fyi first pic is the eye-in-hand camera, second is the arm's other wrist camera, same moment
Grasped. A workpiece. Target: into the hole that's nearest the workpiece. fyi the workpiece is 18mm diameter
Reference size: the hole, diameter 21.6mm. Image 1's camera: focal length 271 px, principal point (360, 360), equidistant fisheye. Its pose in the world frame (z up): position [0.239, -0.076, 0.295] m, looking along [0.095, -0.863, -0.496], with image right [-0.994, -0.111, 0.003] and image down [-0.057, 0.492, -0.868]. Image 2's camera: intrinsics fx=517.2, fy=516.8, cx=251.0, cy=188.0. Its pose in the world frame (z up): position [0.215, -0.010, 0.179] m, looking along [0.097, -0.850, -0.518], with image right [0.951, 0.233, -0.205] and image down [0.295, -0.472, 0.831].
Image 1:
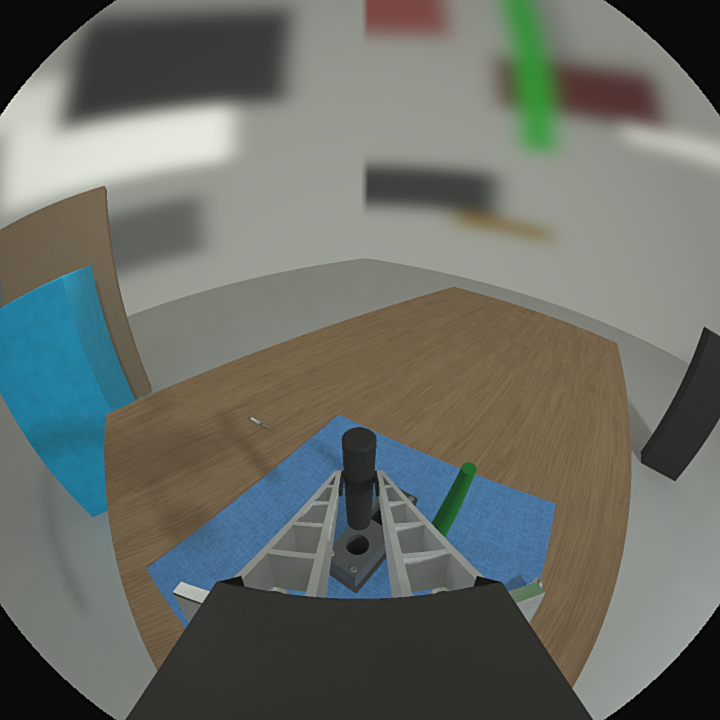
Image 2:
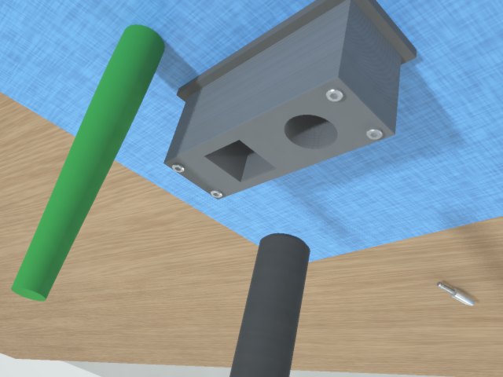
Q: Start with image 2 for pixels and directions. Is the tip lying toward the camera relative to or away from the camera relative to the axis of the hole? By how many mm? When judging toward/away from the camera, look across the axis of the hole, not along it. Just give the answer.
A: Away, 0.7 mm
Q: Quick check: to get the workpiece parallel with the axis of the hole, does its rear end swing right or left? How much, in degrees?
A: 0°
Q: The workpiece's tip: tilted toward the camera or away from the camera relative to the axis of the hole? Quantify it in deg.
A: 0°
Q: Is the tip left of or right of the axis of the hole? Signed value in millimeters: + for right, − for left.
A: -1.4
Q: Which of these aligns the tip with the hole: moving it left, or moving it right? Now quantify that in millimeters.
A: Right, 1.4 mm
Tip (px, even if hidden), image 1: (358, 521)
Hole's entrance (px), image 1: (357, 544)
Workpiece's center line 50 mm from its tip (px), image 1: (359, 486)
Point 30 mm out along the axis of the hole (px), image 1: (357, 532)
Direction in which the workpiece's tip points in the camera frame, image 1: [0.00, 0.87, 0.49]
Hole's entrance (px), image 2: (310, 132)
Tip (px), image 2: (285, 243)
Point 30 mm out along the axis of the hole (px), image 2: (298, 195)
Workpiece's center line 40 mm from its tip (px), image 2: (263, 356)
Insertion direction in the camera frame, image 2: [0.21, -0.83, 0.52]
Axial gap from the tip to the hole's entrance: 50.2 mm
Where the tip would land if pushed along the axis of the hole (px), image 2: (306, 133)
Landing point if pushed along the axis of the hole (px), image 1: (358, 543)
